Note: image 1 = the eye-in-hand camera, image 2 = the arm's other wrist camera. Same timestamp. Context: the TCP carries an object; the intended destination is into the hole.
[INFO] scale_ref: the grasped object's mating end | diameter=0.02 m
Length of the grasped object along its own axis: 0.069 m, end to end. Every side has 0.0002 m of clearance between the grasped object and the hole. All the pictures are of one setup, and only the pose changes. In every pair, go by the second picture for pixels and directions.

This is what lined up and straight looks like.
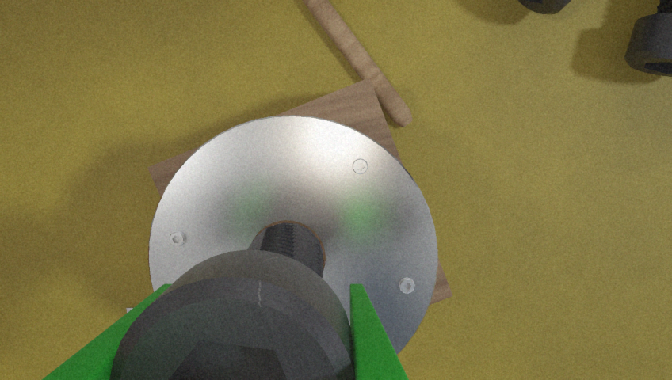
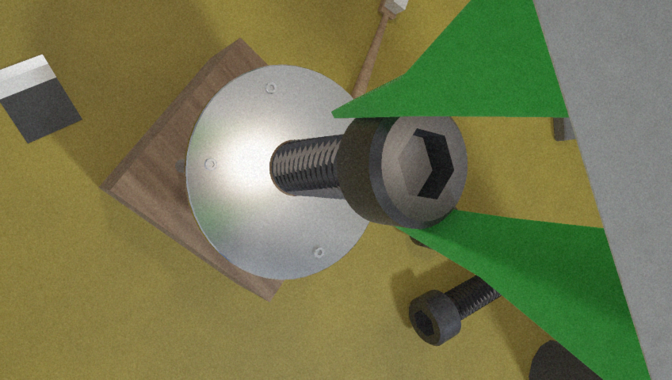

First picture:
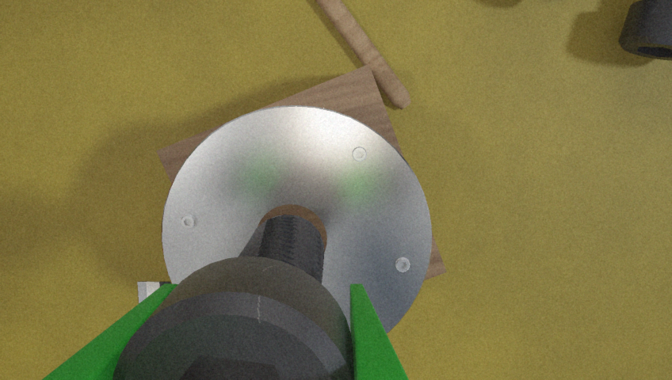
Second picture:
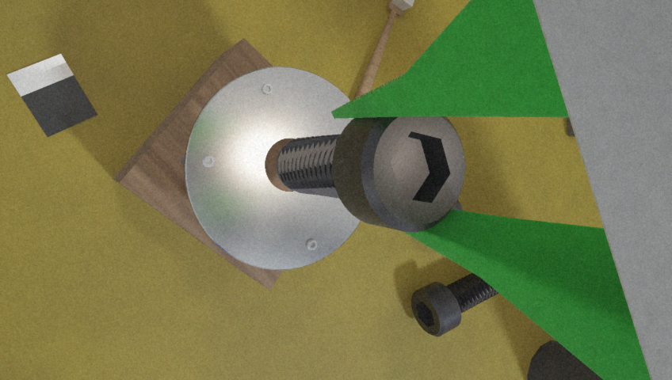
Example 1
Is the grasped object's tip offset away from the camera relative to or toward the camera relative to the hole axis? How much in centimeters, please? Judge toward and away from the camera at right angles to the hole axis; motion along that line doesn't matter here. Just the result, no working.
0.0 cm

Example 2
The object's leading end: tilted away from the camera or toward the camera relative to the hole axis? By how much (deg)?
0°

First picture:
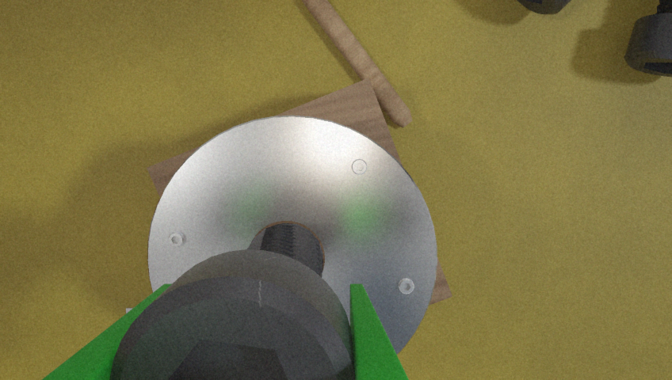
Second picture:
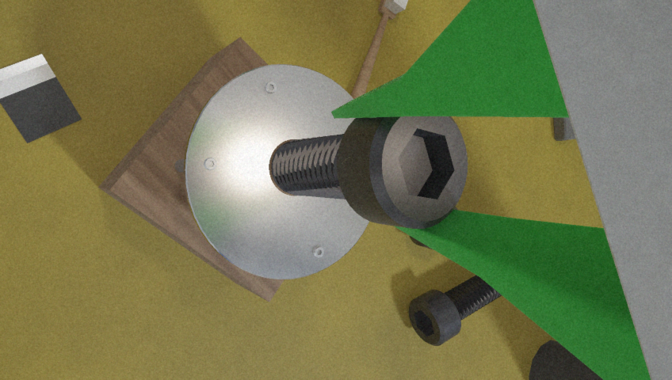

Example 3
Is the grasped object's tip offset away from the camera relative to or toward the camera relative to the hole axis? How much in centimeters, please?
0.0 cm

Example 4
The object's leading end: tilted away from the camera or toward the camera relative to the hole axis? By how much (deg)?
0°
